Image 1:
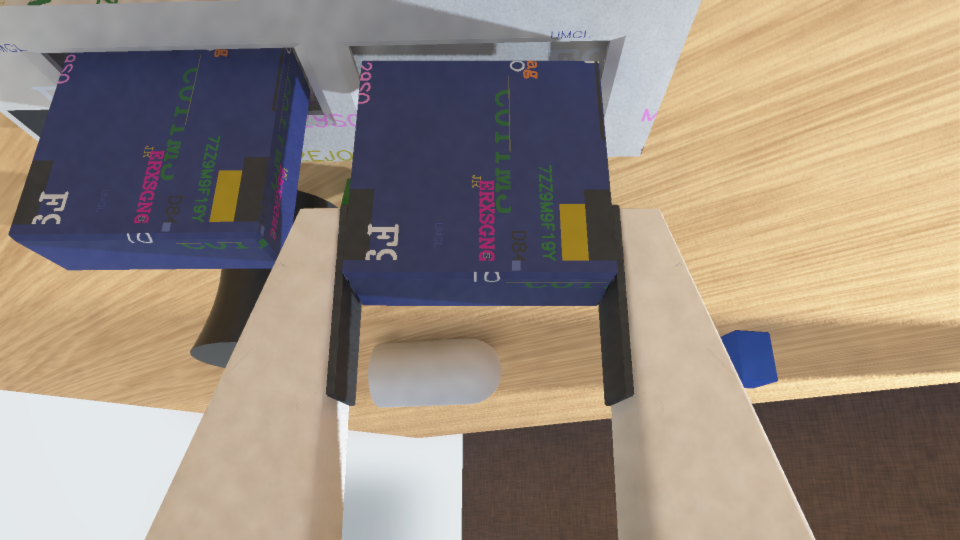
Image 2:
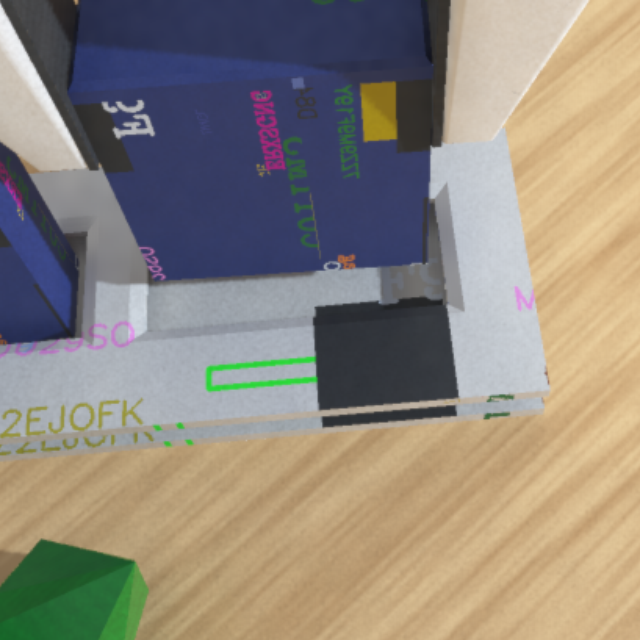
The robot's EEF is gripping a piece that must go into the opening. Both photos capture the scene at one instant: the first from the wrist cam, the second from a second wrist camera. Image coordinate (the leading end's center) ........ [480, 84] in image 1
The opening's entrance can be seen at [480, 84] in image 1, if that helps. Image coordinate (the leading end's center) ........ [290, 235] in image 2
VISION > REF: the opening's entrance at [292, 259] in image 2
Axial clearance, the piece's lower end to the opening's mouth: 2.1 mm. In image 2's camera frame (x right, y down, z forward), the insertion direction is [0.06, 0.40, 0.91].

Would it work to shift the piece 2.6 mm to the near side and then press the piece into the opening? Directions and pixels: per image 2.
Yes. It's already straight, so go ahead.
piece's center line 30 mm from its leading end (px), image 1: [480, 248]
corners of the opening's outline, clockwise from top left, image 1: [347, 51], [610, 45], [594, 114], [370, 118]
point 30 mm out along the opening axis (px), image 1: [479, 243]
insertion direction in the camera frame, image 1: [0.00, -0.93, 0.37]
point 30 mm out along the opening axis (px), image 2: [260, 108]
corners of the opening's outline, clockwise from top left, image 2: [145, 221], [434, 194], [448, 300], [142, 328]
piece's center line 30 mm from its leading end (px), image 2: [258, 76]
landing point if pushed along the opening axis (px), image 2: [292, 244]
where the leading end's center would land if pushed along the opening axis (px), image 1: [480, 74]
